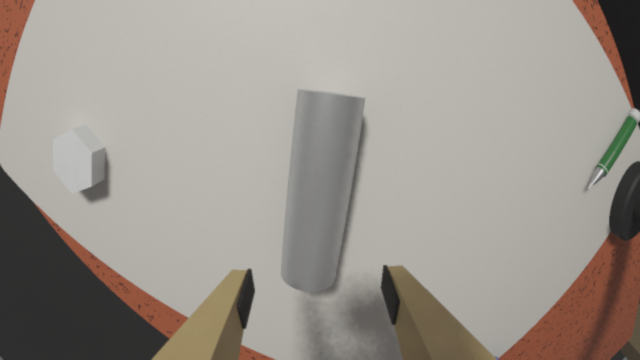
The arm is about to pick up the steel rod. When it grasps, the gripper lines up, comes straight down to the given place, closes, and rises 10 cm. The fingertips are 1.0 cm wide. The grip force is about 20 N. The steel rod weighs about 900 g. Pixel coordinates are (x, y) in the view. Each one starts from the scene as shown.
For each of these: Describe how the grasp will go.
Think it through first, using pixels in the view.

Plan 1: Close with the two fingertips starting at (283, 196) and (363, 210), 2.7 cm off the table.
Way in: clear.
The fingers overlap it by 0.9 cm from their tips.
They meet a corner or a slope.
That's too steep for friction to hold.
Answer: It slips out of the fingers as they lift.

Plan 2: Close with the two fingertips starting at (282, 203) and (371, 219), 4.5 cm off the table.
Way in: clear.
Between the pads: nothing. They close 0.9 cm short of it.
Answer: The fingers miss it, and close on air.

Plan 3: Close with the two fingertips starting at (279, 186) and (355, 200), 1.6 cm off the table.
Way in: clear.
The fingers overlap it by 1.9 cm from their tips.
Width at the pads: 3.6 cm
Once gripped, the pads press on it about 5° from head-on.
Weight: about 900 g
Center of mass: (318, 194), 0.1 cm horizontally from the middle of where it's gripped
The pads can hold that.
Answer: It's held firmly, and lifts cleanly.

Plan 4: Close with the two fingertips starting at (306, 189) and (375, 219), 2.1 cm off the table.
Way in: a finger hits the steel rod at (309, 190).
Answer: A finger hits the steel rod on the way in.

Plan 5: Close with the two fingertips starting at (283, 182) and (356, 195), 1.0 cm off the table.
Way in: clear.
The fingers overlap it by 2.6 cm from their tips.
Width at the pads: 3.6 cm
Once gripped, the pads press on it about 5° from head-on.
Weight: about 900 g
Center of mass: (318, 194), 0.1 cm horizontally from the middle of where it's gripped
The pads can hold that.
Answer: It's held firmly, and lifts cleanly.

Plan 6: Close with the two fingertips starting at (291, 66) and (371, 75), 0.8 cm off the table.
Way in: clear.
Between the pads: nothing. They close 0.7 cm to the side of it.
Answer: The fingers miss it, and close on air.
